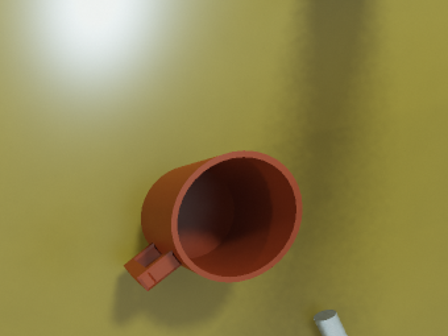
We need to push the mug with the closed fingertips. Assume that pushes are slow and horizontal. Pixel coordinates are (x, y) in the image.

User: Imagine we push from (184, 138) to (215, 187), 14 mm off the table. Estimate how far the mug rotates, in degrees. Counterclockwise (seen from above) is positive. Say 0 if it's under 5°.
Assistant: -35
